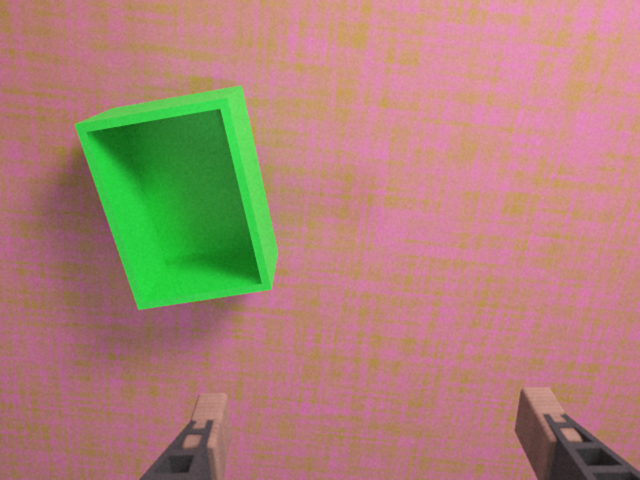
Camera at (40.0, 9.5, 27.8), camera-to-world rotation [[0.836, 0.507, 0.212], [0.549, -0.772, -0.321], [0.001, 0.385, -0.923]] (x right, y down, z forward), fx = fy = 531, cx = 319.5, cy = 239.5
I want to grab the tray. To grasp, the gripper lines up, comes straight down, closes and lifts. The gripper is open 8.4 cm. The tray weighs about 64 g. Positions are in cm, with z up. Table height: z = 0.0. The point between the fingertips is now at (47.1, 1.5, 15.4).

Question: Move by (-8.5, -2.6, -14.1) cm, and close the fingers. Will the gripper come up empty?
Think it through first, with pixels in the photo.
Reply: Open fingertips: (105, 190) and (266, 187)
Their height above the table: 1.3 cm
Way in: clear.
The fingers overlap it by 3.2 cm from their tips.
Width at the pads: 7.0 cm
Once gripped, the pads press on it about 10° from head-on.
Weight: about 64 g
Center of mass: (192, 194), 0.2 cm horizontally from the middle of where it's gripped
The pads can hold that.
Answer: No

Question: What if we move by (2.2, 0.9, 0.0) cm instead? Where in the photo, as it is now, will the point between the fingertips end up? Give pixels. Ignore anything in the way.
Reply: (451, 424)

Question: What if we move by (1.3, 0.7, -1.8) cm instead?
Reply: (414, 378)

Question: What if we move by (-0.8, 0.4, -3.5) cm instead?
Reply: (351, 323)

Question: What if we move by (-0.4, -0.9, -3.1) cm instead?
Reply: (342, 364)

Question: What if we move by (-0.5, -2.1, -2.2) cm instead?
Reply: (320, 404)

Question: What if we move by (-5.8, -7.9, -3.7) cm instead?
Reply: (120, 417)
